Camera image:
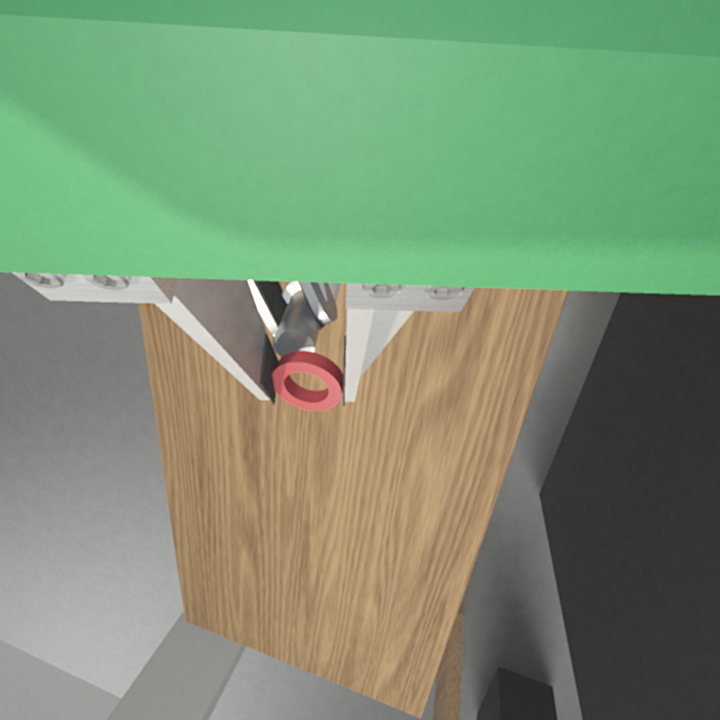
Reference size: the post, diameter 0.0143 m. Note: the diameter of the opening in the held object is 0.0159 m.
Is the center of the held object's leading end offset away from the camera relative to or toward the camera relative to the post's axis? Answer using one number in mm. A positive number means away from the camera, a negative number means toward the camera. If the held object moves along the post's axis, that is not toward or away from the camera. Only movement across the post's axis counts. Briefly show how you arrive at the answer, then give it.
Leading end at [310, 375], post at [293, 346]
Gap along the axis ≈ 2.3 mm
Pushed straight on, it lands at [311, 371]
Its miss has a component of 19.3 px away from the camera
Scale that way ≈ 2.18 px/mm
Offset = 19.3 / 2.18 = 8.9 mm
So: +8.9
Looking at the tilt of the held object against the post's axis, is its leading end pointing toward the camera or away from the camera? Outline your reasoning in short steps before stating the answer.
Leading end at [310, 375]
10 mm back along its center line: [302, 397]
If it were straight, that would be at [305, 395]
The difference has a component of 2.8 px away from the camera
At about 2.12 px/mm, that's 2.8 / 2.12 = 1.3 mm
Its back end leans asin(1.3 / 10) = 7° that way, so its leading end points toward the camera
So: toward
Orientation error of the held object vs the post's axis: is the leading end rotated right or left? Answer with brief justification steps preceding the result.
Leading end at [310, 375]
10 mm back along its center line: [302, 397]
If it were straight, that would be at [305, 395]
The difference has a component of 2.2 px left
At about 3.01 px/mm, that's 2.2 / 3.01 = 0.7 mm
Its back end leans asin(0.7 / 10) = 4° that way, so its leading end points right
So: right
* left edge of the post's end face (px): [273, 340]
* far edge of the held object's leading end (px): [304, 395]
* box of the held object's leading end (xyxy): [277, 350, 344, 398]
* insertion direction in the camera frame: [0.06, -0.61, 0.79]
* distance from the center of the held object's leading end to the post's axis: 12.3 mm
